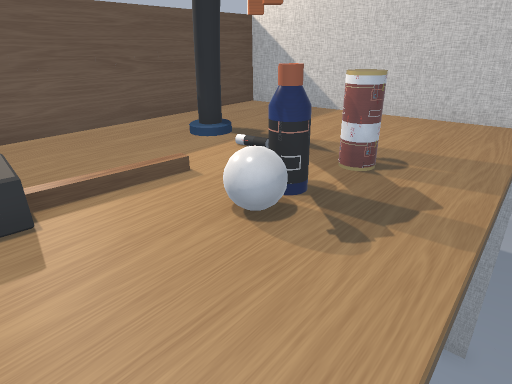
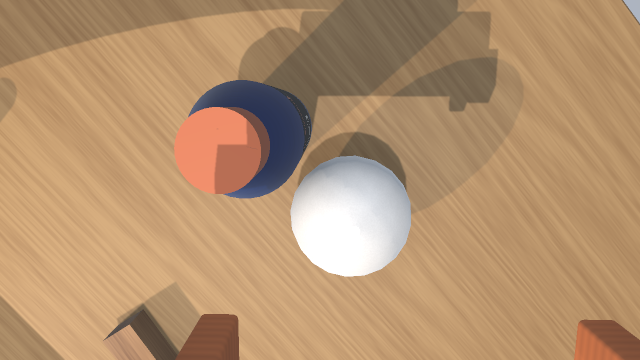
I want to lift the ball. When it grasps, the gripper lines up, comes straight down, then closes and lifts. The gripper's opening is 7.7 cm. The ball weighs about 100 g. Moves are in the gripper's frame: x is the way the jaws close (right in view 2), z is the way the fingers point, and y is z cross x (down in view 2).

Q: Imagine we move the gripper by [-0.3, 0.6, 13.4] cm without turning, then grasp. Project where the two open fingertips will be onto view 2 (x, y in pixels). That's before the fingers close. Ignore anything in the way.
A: [283, 221] and [430, 223]

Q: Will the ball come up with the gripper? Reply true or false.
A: false
